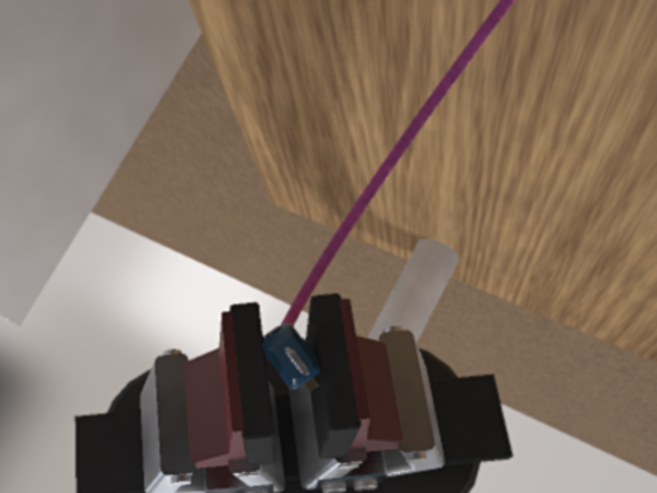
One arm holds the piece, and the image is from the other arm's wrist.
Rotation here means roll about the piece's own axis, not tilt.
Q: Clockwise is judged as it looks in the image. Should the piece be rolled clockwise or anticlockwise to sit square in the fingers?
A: clockwise
